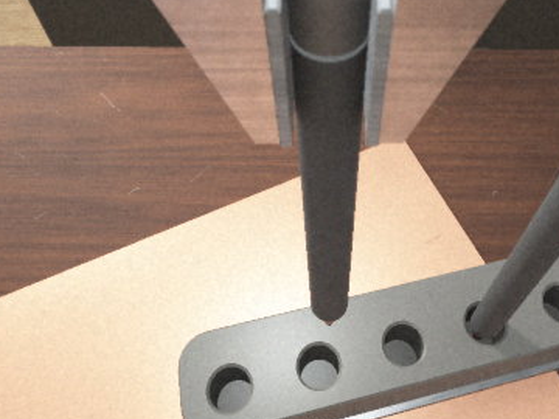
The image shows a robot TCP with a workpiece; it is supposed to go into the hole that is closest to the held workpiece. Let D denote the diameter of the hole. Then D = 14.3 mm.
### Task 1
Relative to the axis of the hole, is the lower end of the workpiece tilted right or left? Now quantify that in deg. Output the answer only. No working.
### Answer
Right, 0.5°
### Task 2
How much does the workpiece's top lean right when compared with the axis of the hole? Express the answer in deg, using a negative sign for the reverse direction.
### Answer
-0.5
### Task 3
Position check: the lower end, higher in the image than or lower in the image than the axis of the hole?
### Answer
Higher
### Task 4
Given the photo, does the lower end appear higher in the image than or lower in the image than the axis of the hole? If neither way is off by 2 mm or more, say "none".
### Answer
Higher
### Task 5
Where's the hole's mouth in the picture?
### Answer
(319, 365)
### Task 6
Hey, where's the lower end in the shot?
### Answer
(329, 324)
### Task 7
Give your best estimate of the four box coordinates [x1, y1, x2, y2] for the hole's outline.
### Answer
[298, 344, 339, 388]
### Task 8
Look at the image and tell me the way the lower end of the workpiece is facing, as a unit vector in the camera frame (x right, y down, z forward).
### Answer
[0.00, 0.62, 0.79]
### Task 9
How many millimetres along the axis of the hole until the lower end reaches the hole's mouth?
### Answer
Unclear when looking along the axis: roughly 27 to 51 mm. A side view would settle it.
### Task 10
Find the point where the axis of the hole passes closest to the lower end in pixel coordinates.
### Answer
(318, 338)
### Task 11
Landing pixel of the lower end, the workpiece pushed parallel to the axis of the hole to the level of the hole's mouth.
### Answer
(328, 352)
